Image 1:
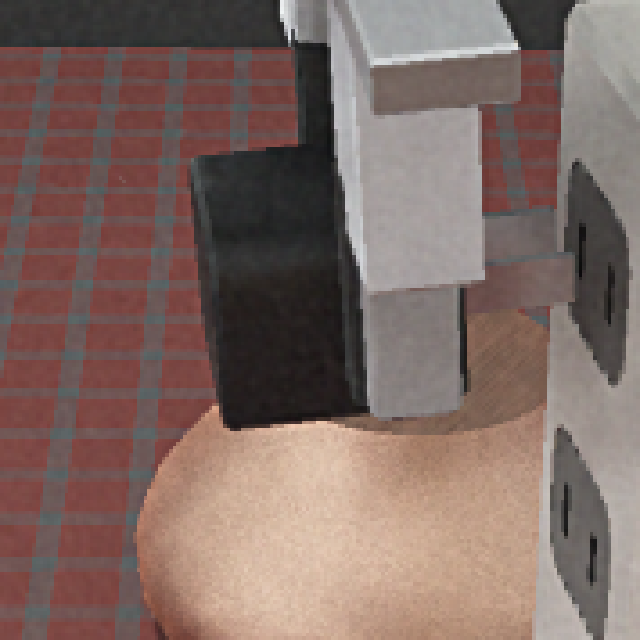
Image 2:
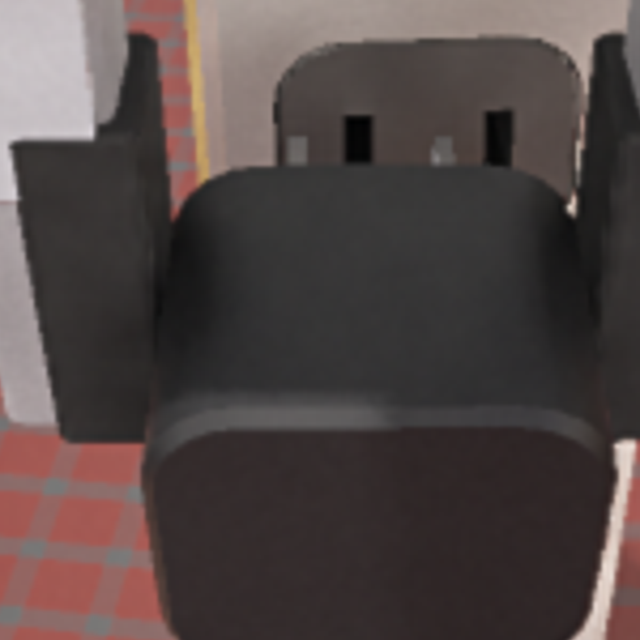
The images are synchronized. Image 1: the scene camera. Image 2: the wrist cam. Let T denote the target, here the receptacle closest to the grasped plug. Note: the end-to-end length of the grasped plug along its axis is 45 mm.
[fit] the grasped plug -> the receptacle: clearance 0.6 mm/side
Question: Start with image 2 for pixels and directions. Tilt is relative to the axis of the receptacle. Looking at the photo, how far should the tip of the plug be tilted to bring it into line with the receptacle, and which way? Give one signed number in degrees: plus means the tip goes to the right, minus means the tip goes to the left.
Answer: -4°

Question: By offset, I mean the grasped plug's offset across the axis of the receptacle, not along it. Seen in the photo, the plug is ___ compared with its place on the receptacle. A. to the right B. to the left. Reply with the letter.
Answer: B

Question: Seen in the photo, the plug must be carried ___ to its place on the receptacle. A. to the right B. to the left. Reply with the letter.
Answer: A

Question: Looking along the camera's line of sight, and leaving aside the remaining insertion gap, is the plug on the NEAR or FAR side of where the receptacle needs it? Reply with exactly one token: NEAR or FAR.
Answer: NEAR

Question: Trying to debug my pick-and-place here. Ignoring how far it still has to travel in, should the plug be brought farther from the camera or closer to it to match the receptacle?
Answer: Farther

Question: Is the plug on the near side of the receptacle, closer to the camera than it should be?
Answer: Yes

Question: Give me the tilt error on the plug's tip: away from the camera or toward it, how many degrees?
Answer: Toward the camera, 3°
